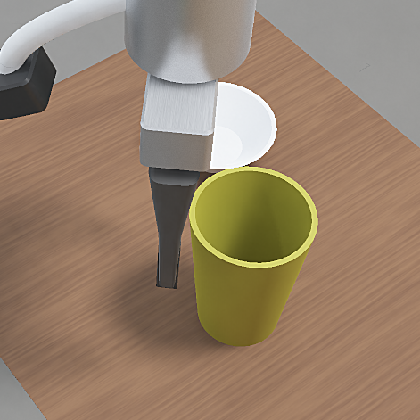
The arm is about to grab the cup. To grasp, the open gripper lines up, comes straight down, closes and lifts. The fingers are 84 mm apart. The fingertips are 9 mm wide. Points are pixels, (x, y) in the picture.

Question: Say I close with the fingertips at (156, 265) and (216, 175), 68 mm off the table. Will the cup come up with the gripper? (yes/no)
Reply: no
